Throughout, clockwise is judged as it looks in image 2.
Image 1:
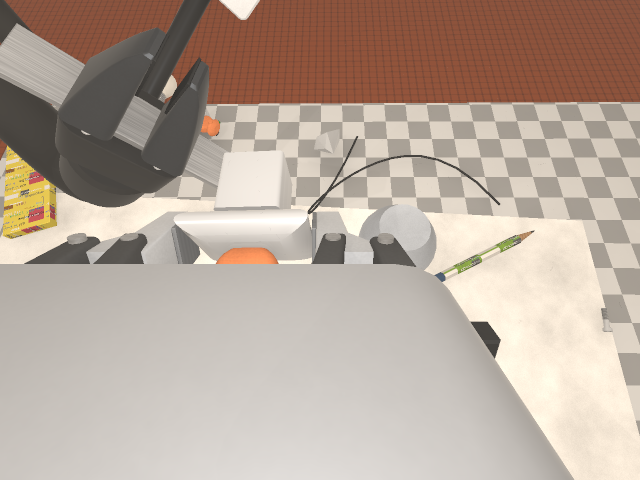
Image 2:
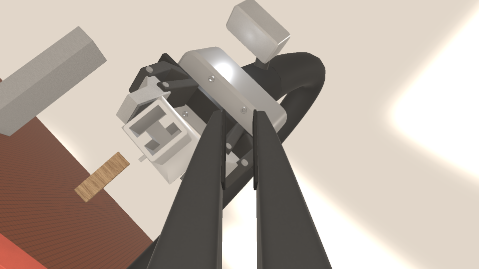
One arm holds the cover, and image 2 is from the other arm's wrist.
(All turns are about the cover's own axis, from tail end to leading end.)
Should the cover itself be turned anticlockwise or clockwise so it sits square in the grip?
anticlockwise

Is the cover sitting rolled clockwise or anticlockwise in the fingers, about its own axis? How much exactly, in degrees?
4 degrees clockwise

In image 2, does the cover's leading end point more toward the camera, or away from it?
toward
